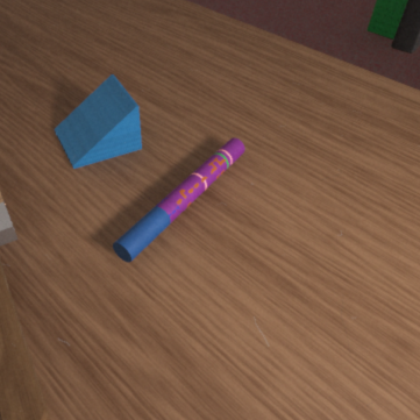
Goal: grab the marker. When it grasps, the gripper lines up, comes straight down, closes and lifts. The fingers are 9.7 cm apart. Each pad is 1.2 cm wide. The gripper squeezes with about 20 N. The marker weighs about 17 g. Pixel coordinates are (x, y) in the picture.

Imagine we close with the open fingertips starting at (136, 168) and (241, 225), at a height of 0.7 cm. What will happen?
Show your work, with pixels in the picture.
Way in: clear.
The fingers overlap it by 0.9 cm from their tips.
Width at the pads: 1.5 cm
Once gripped, the pads press on it head-on.
Weight: about 17 g
Center of mass: (186, 192), 0.1 cm horizontally from the middle of where it's gripped
The pads can hold that.
Answer: It's held firmly, and lifts cleanly.
